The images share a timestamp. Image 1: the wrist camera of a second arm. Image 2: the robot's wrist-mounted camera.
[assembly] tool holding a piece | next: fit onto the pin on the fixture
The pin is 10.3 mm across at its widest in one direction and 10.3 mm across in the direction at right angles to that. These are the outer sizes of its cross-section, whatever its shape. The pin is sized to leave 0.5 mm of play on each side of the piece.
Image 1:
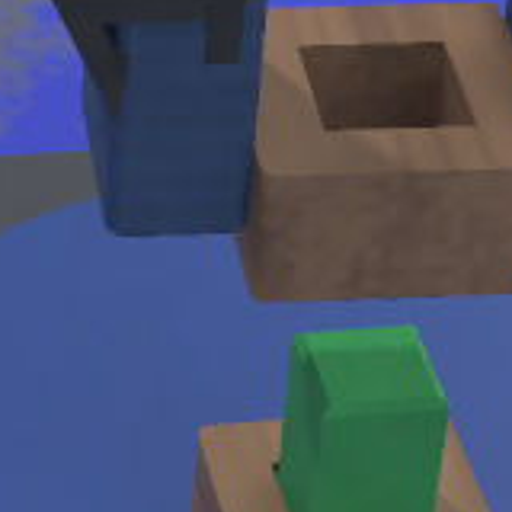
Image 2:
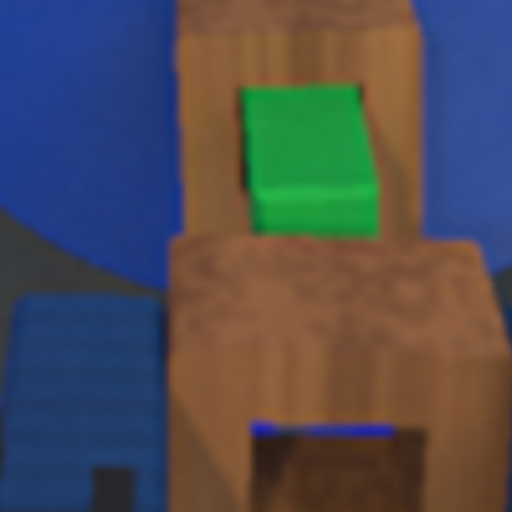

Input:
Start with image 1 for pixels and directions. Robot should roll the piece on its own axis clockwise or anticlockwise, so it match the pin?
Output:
anticlockwise
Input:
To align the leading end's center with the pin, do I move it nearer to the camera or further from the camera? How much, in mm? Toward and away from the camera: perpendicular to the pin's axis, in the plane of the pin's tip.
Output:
Nearer, 0.5 mm
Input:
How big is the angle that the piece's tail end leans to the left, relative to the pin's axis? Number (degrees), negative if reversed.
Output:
0
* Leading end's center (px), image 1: (369, 211)
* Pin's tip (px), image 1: (370, 363)
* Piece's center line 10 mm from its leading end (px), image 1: (382, 105)
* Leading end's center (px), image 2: (318, 367)
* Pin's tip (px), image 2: (317, 248)
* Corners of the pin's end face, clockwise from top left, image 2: (262, 203), (370, 199), (371, 292), (265, 296)
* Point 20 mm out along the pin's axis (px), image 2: (344, 434)
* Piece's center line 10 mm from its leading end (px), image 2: (332, 476)
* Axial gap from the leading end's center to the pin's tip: 14.7 mm
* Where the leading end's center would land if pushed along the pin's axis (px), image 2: (301, 238)
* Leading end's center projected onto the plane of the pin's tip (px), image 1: (351, 357)
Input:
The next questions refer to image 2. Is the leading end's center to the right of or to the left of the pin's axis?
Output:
Left
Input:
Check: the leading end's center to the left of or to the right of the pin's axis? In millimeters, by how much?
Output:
Left, 1.2 mm
